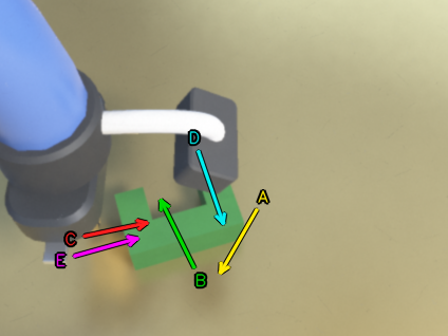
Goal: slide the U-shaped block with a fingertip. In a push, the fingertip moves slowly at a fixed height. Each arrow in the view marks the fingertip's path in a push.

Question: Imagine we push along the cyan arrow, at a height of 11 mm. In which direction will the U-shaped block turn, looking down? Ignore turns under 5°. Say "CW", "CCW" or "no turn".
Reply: CW
